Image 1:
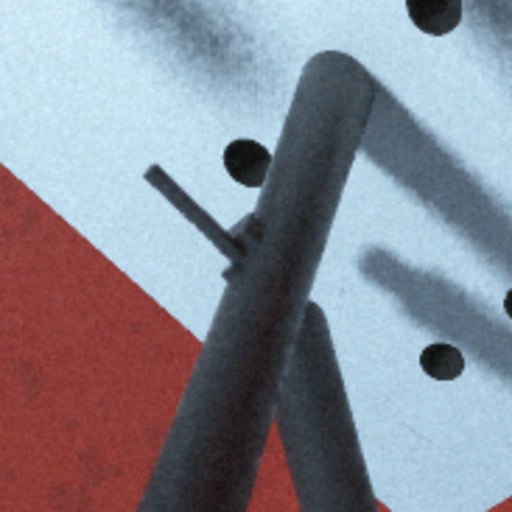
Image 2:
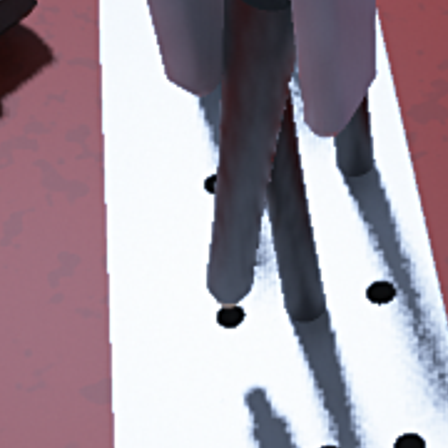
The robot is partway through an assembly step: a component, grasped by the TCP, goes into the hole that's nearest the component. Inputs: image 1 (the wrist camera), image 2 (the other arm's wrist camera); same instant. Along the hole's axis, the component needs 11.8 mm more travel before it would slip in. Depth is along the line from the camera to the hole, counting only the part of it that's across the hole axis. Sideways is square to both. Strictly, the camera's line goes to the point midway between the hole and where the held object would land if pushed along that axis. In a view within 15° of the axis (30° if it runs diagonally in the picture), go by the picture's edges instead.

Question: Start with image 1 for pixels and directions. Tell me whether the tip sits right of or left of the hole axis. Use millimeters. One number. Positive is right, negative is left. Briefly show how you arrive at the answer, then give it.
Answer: Tip at (275, 279), hole at (249, 163)
Gap along the axis ≈ 11.8 mm
Pushed straight in, it lands at (302, 201)
Its miss has a component of 63.1 px right
Scale that way ≈ 13.45 px/mm
Offset = 63.1 / 13.45 = 4.7 mm
Final answer: 4.7
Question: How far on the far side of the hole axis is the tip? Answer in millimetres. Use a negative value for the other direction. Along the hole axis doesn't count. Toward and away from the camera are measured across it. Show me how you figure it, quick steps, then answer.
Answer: Image 1: tip at (275, 279), hole at (249, 163)
Image 2: tip at (227, 293), hole at (230, 316)
Let g be the gap along the axis, d the offset away from image 1's camera, and s the offset to the right in image 1
s ≈ 4.7 mm
In image 1 it looks 6.6 mm out along the axis: 0.5 g + 0.87 d - 0.04 s = 6.6
In image 2 it looks 2.7 mm out along the axis: 0.56 g - 0.23 d - 0.79 s = 2.7
Solving: g = 11.9 mm, d = 1.0 mm
Final answer: 1.0
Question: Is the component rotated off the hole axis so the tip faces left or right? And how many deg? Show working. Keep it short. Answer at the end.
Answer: Tip at (275, 279)
20 mm back along its center line: (328, 471)
If it were straight, that would be at (219, 444)
The difference has a component of 112.5 px right
At about 15.8 px/mm, that's 112.5 / 15.8 = 7.1 mm
Its back end leans asin(7.1 / 20) = 21° that way, so its tip points left
Final answer: Left, 21 degrees
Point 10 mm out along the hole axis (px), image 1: (222, 227)
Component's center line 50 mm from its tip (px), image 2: (251, 111)
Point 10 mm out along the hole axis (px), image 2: (218, 272)
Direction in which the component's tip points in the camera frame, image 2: [-0.09, 0.26, 0.96]
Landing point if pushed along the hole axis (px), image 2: (241, 345)
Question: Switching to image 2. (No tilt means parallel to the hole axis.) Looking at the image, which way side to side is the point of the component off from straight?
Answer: Left
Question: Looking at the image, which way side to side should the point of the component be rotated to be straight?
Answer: Right
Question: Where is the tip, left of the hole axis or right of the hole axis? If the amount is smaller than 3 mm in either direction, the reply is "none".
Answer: none
